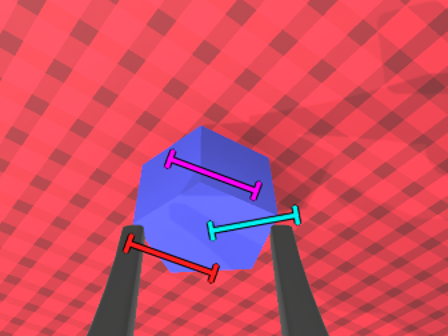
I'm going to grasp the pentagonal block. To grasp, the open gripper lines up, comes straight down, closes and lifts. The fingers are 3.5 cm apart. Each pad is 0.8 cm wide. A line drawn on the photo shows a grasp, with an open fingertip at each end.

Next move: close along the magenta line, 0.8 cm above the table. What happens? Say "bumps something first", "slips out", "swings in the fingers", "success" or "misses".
bumps something first
